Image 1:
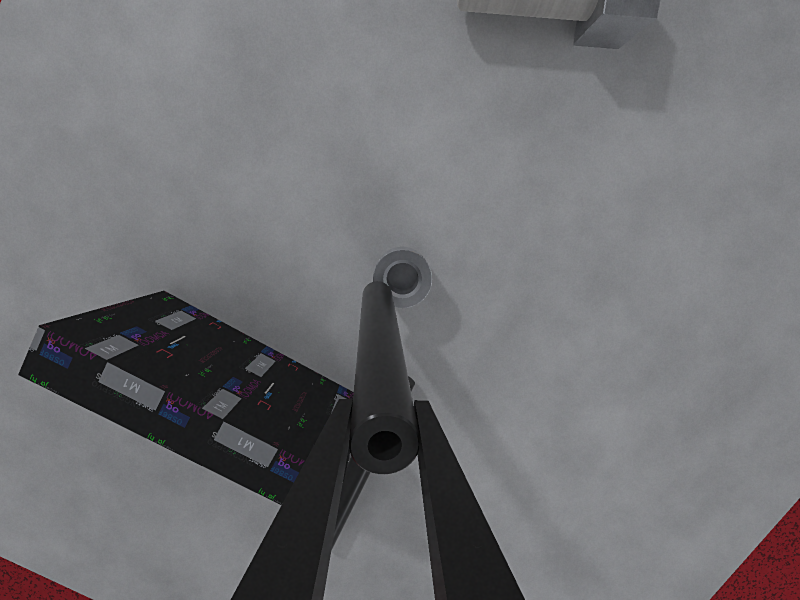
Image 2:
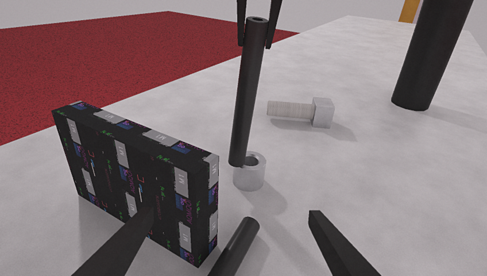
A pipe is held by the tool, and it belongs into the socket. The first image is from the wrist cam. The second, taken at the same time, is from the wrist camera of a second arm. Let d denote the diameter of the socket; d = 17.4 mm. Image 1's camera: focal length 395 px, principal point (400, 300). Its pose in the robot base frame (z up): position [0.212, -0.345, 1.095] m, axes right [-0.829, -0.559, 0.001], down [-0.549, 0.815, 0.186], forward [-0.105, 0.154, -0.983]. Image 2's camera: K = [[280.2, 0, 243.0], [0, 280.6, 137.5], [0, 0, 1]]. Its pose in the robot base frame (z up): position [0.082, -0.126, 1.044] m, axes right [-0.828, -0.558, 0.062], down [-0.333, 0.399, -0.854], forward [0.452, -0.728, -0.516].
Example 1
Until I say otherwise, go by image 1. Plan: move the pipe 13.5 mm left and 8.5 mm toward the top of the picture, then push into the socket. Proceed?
Not yet. That move goes the wrong way. Tilt the pipe's back end 4° left and 5° toward the top of the picture, pivoting on its tip. Move the pipe 13.5 mm right and 8.5 mm toward the top of the picture. Then slide it straight in.
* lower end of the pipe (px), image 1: (377, 295)
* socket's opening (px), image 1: (402, 279)
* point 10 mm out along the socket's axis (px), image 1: (402, 281)
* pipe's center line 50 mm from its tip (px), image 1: (378, 326)
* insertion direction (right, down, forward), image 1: [0.00, -0.19, 0.98]
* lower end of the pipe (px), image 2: (236, 161)
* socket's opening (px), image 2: (250, 159)
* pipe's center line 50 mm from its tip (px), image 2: (243, 117)
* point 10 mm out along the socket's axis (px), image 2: (250, 151)
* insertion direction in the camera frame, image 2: [-0.06, 0.85, 0.52]
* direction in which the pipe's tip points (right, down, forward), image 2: [-0.13, 0.80, 0.58]
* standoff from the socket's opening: 3.1 mm
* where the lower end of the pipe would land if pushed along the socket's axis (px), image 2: (236, 164)
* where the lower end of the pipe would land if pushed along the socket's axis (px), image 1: (377, 294)
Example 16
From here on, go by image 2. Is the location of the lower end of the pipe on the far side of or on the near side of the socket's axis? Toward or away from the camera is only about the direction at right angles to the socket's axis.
near side
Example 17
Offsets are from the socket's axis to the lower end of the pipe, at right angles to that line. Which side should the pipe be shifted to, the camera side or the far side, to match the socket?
The far side, 9.1 mm.
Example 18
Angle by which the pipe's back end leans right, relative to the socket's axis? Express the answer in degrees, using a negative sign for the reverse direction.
4
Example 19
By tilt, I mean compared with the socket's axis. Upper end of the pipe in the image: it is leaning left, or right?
right
